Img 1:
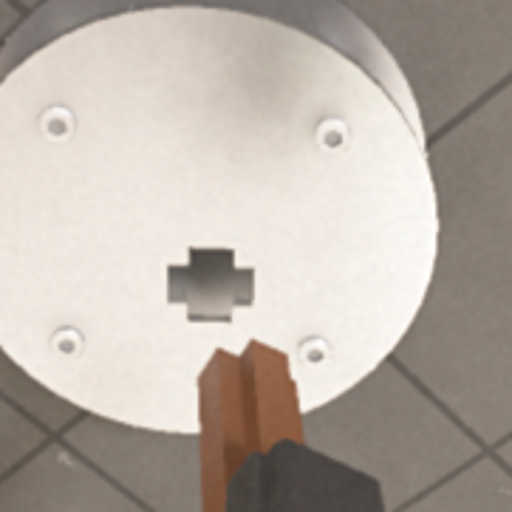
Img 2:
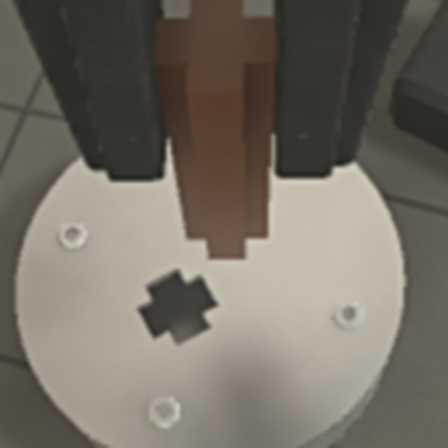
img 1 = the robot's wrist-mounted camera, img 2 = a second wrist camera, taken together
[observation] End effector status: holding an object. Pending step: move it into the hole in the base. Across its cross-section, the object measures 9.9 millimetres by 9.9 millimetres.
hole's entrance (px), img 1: (210, 285)
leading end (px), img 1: (247, 379)
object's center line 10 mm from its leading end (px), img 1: (251, 436)
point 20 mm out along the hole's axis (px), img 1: (205, 377)
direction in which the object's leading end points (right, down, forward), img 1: [-0.06, -0.63, 0.77]
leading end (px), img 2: (227, 222)
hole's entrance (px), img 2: (177, 306)
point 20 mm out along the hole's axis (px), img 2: (161, 256)
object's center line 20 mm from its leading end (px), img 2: (222, 150)
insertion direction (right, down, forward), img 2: [-0.04, 0.23, 0.97]
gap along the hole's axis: 31.0 mm
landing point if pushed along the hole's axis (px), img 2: (238, 307)
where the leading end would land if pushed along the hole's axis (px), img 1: (249, 232)
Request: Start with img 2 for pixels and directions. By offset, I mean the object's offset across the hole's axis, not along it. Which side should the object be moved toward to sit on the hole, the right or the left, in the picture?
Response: left
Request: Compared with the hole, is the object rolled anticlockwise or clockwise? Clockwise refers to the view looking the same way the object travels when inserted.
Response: clockwise
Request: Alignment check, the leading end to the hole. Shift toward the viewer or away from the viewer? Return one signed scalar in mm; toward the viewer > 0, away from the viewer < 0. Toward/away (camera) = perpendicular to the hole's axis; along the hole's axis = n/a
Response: -2.3
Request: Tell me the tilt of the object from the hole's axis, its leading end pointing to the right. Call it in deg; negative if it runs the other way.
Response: -1
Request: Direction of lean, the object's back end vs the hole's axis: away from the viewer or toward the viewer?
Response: toward
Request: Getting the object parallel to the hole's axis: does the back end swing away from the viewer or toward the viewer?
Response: away
